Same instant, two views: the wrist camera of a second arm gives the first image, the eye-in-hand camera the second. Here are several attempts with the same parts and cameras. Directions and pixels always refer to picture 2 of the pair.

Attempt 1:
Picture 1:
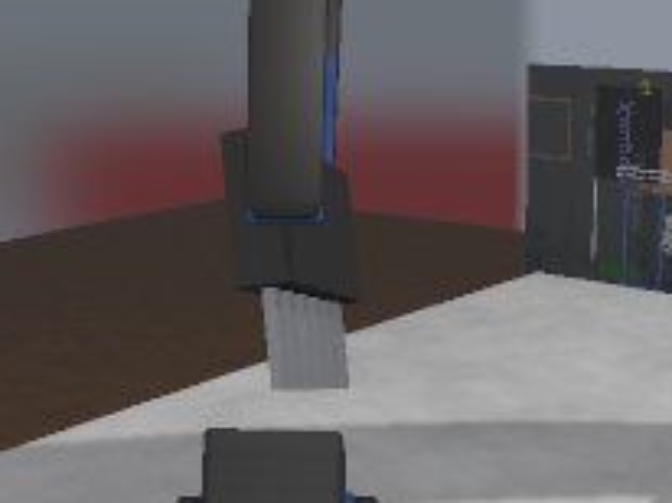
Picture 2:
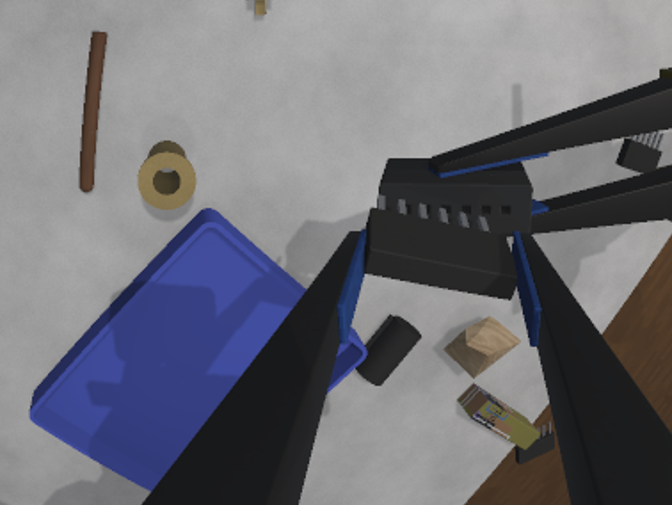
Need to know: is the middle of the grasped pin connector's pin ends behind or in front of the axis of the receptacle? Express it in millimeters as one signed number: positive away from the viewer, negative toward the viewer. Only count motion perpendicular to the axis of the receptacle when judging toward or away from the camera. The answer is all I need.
-3

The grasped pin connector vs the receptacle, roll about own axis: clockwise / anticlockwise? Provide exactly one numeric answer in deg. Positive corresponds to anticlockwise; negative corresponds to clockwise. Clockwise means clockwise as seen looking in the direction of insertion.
-15

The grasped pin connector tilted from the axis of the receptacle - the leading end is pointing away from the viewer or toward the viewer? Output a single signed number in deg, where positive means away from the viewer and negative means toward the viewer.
-7
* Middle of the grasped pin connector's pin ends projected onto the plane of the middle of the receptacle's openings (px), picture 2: (432, 199)
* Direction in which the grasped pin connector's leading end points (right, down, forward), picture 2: [-0.07, -0.43, 0.90]
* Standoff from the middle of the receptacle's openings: 7 mm

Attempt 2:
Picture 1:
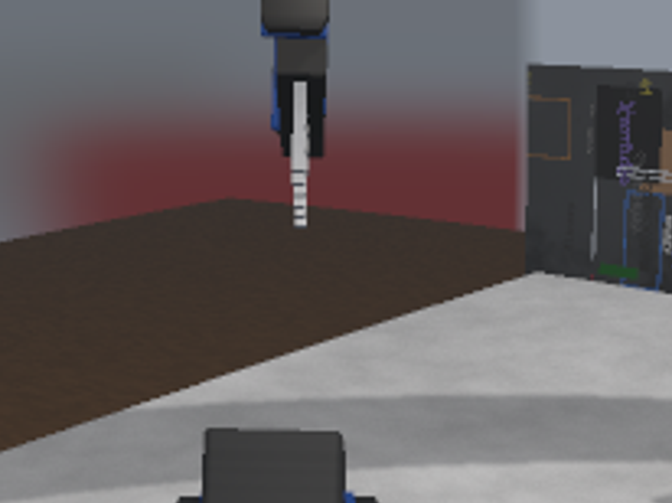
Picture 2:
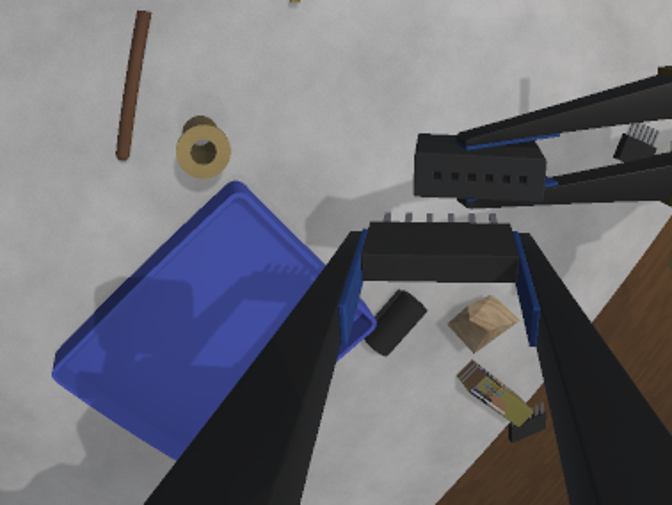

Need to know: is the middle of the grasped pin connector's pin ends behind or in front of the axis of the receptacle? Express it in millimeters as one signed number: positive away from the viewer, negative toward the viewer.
-2

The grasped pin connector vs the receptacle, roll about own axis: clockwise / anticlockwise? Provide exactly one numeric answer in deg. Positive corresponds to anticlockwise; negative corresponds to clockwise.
2

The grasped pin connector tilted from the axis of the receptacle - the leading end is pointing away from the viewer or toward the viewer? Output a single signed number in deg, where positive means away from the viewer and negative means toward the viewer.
0
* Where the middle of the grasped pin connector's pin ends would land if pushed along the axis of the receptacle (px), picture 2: (440, 175)
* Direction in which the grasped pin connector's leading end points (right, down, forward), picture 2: [0.03, -0.32, 0.95]
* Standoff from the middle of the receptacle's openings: 32 mm

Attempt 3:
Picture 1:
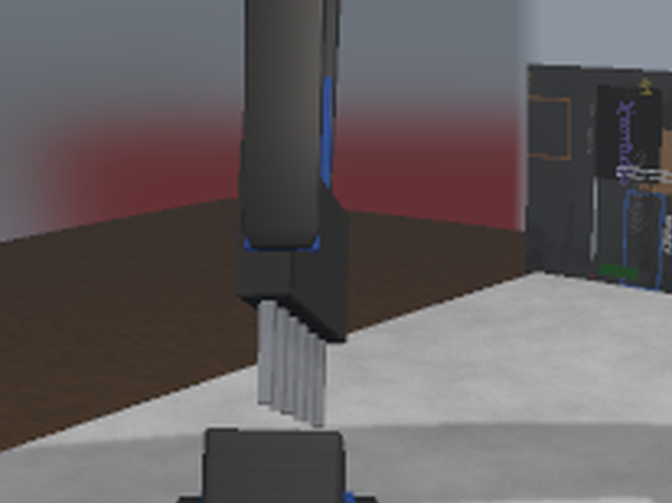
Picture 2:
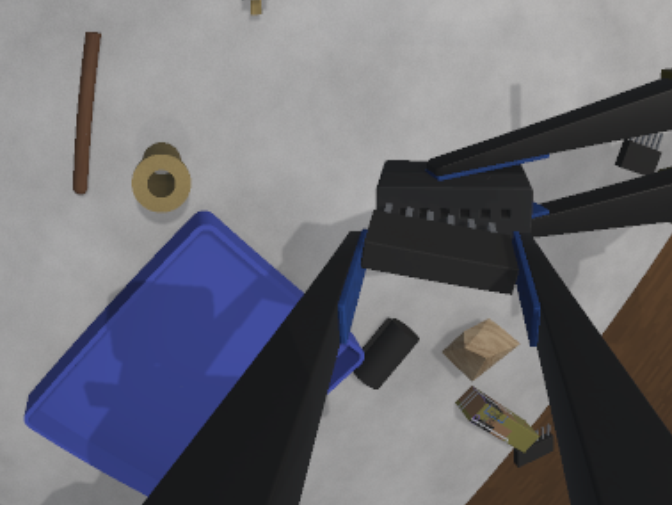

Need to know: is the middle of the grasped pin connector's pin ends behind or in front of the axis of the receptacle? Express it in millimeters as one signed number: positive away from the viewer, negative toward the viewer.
-1

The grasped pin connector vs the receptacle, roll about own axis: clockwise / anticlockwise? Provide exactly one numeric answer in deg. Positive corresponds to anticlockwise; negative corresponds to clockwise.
-11

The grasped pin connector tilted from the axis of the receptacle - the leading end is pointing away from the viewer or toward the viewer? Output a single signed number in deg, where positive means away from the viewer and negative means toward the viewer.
0
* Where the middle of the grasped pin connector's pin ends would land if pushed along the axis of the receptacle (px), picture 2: (440, 211)
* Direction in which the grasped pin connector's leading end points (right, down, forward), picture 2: [0.03, -0.32, 0.95]
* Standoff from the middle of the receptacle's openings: 3 mm

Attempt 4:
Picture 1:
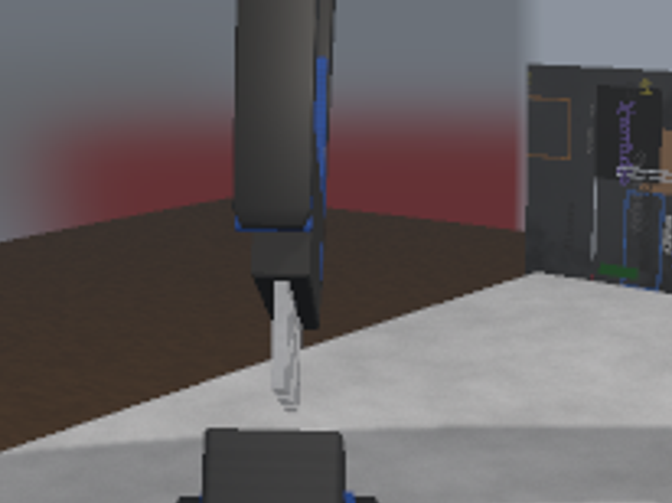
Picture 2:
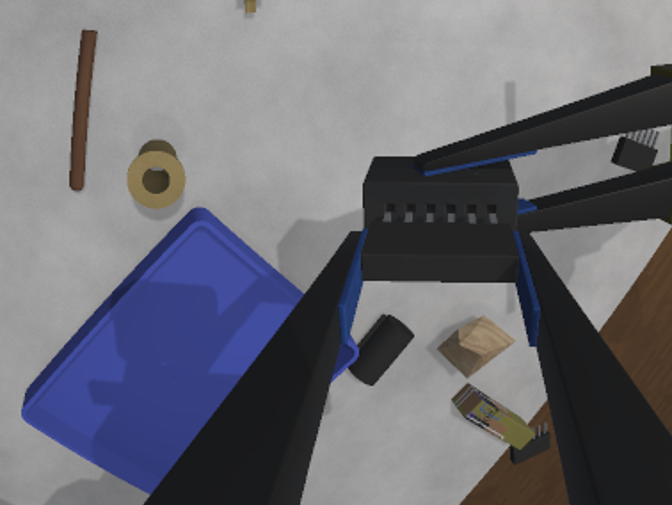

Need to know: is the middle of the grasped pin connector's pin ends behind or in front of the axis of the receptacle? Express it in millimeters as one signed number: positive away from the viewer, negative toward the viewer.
0

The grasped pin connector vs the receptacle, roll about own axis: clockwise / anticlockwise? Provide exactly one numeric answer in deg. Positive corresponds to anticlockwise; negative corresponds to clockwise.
0

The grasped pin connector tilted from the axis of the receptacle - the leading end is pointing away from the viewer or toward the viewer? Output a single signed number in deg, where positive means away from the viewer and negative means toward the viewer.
0
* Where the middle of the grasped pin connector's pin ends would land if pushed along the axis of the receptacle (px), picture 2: (440, 209)
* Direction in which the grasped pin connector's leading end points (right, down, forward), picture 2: [0.03, -0.32, 0.95]
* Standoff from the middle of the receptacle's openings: 5 mm
